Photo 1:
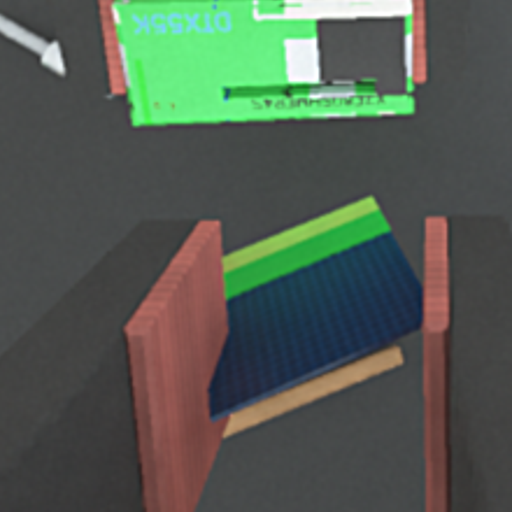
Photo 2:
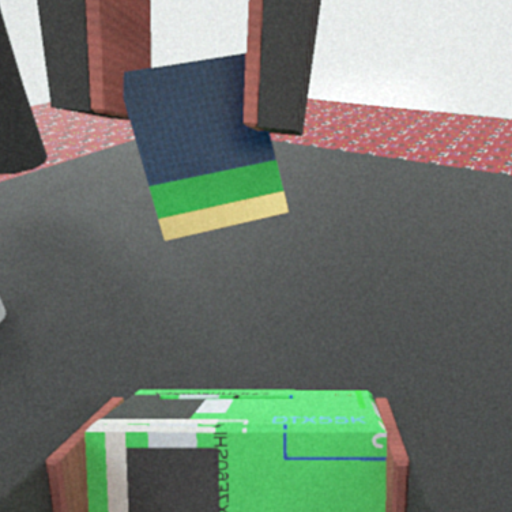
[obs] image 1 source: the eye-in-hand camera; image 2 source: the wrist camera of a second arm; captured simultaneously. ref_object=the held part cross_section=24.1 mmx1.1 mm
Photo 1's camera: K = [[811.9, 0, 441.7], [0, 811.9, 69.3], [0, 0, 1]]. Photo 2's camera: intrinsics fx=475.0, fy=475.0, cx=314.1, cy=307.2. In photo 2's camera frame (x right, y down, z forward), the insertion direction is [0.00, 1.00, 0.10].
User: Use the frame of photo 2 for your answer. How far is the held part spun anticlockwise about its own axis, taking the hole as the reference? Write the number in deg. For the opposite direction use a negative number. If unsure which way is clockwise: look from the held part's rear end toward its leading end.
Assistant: 15
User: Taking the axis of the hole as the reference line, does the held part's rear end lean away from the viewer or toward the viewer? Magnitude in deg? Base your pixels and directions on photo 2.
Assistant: Toward, 5°
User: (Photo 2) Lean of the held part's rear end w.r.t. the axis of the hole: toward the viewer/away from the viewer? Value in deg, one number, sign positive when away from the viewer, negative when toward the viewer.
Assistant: -5
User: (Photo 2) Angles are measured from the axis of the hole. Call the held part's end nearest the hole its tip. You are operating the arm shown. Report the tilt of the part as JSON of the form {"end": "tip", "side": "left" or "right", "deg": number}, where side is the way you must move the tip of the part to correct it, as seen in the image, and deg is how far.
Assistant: {"end": "tip", "side": "left", "deg": 14}
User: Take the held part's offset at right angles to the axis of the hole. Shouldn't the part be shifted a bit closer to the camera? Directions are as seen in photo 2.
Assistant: Yes
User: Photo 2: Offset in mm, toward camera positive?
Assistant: -5.7 mm
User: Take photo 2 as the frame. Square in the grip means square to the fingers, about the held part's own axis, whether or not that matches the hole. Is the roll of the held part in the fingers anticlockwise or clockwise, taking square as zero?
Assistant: Anticlockwise
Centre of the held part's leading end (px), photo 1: [288, 234]
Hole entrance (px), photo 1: [298, 90]
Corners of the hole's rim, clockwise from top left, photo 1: [220, 88], [374, 82], [375, 93], [222, 99]
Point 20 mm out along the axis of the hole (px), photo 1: [290, 151]
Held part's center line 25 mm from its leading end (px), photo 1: [320, 342]
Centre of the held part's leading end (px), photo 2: [228, 225]
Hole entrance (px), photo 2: [226, 397]
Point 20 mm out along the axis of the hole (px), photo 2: [224, 290]
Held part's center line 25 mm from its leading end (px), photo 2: [192, 88]
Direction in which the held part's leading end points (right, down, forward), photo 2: [0.22, 0.95, 0.23]
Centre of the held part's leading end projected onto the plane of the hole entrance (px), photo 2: [230, 388]
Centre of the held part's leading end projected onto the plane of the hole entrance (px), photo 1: [302, 121]
